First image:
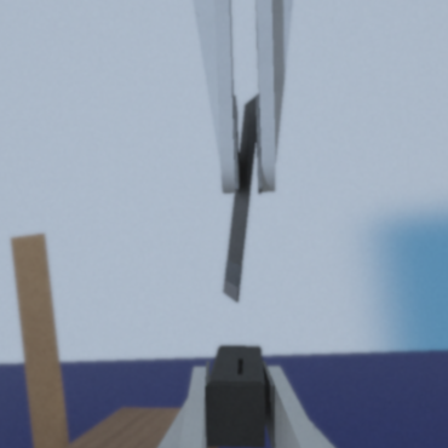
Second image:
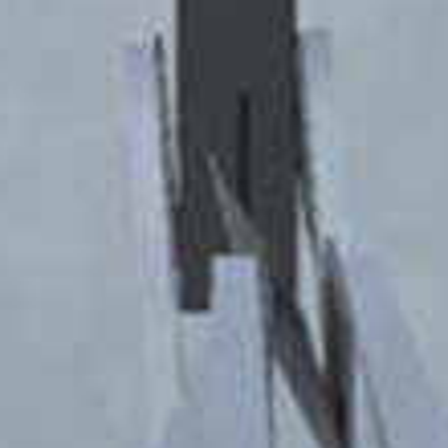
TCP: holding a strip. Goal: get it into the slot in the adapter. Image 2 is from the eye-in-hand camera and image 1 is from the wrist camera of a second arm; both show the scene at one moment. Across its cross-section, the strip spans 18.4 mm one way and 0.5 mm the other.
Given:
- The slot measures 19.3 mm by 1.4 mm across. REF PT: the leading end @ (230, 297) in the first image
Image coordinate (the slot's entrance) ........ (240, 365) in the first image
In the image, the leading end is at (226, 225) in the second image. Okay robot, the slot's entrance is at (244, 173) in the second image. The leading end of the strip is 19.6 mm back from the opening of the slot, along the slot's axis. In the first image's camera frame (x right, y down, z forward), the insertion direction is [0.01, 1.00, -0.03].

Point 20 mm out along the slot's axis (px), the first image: (239, 295)
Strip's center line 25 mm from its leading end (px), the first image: (240, 210)
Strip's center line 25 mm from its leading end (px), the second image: (264, 295)
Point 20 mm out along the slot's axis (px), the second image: (250, 216)
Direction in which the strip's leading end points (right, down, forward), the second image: [-0.13, -0.01, 0.99]
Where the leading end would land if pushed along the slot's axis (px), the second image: (222, 182)
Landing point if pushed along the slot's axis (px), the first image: (230, 366)
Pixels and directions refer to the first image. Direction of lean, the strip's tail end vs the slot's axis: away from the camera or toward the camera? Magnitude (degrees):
1° toward
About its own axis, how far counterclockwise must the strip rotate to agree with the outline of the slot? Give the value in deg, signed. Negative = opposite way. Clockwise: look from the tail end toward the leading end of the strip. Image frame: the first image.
-15
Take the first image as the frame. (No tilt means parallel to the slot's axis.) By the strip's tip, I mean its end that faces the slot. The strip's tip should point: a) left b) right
b
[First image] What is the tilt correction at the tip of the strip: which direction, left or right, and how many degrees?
Right, 7°
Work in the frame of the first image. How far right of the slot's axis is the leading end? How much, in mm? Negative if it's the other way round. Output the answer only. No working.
-2.7
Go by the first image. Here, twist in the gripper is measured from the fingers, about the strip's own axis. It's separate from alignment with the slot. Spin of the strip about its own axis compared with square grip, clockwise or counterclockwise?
Counterclockwise
